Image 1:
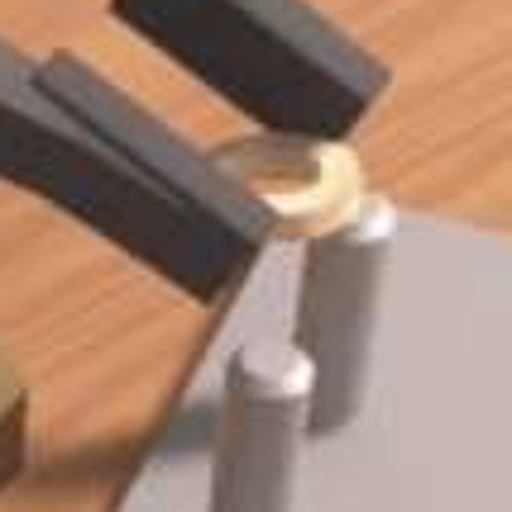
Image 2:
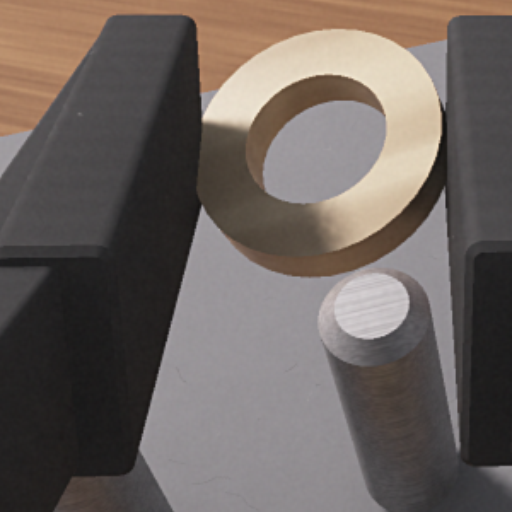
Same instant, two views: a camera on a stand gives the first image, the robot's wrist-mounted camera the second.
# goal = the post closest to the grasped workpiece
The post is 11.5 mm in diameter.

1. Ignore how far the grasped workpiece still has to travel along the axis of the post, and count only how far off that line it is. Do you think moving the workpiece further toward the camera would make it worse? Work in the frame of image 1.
No
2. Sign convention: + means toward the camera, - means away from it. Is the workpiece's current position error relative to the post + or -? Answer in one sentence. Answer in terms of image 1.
The error is -.
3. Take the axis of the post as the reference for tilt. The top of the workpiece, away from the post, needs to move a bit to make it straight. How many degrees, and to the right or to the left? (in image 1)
5° to the right
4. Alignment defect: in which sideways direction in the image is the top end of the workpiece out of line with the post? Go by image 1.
Left
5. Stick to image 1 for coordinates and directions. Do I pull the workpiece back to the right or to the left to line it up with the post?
right
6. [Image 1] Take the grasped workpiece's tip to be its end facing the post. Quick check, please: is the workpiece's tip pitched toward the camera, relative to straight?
Yes
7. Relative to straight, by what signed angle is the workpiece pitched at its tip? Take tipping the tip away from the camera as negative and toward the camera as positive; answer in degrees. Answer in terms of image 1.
+11°
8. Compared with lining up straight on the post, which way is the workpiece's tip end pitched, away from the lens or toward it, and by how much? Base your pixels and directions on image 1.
Toward the lens, 11°
